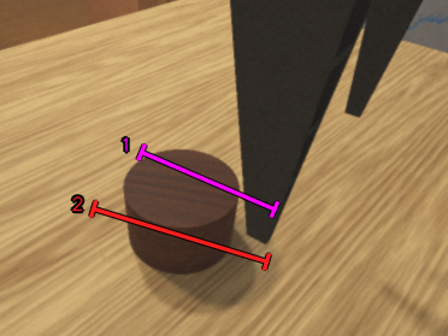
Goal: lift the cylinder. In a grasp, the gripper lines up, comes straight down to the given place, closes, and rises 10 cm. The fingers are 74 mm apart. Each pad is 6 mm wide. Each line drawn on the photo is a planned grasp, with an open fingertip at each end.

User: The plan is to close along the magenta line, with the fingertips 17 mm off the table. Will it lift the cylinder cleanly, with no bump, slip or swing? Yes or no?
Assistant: No
